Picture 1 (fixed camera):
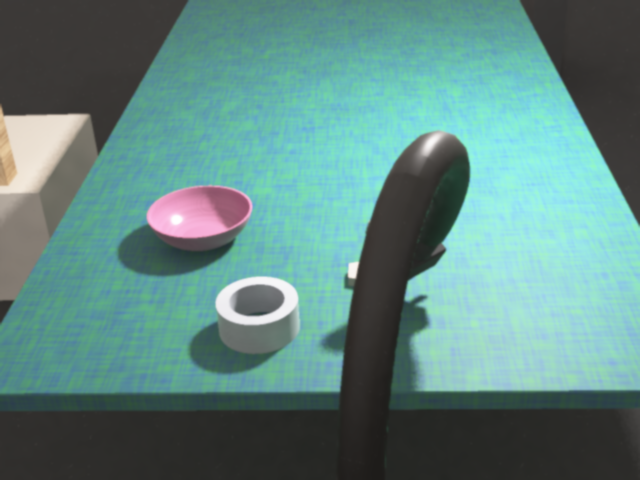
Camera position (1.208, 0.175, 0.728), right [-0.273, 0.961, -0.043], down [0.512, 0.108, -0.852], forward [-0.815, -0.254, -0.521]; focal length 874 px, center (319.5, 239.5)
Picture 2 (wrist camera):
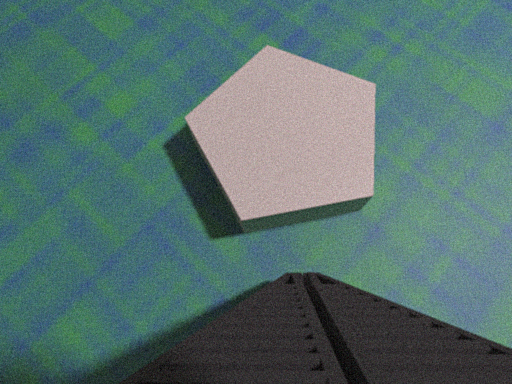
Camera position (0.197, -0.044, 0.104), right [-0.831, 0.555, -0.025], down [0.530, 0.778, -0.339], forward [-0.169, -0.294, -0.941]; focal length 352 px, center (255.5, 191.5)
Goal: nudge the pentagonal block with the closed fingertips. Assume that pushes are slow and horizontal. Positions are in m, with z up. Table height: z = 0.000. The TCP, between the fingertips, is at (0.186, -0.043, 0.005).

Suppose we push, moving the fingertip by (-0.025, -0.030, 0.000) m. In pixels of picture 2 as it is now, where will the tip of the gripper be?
(310, 165)

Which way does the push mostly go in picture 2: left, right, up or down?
up

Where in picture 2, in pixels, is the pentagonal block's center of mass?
(286, 139)

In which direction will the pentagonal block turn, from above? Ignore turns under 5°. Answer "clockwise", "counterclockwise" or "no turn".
counterclockwise
